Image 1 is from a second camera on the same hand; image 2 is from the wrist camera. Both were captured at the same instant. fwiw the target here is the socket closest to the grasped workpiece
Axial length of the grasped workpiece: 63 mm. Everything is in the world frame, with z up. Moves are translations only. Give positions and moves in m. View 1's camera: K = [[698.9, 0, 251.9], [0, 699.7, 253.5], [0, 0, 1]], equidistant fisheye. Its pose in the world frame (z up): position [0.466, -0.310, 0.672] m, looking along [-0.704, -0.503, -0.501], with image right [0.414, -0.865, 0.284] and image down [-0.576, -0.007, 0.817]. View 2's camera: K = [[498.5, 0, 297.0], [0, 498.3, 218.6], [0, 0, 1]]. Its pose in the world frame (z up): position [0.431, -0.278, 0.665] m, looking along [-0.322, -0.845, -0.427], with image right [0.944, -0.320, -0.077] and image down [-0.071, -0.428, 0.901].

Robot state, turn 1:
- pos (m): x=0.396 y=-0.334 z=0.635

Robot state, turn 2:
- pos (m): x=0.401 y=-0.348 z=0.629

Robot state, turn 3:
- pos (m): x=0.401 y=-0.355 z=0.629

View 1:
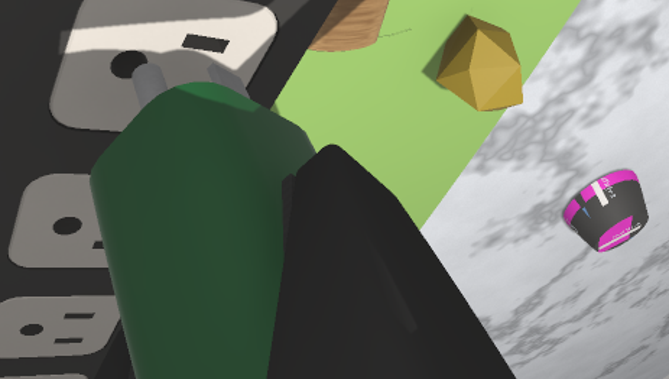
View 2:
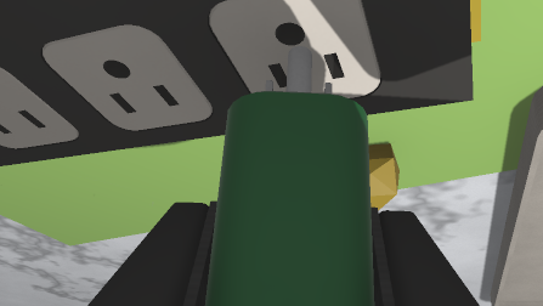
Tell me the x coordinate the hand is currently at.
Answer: 0.401 m

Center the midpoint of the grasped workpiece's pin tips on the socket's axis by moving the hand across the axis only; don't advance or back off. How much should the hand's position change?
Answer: x=0.000 y=0.001 z=0.000

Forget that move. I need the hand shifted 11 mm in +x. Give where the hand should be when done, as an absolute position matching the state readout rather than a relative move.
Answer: x=0.412 y=-0.355 z=0.629
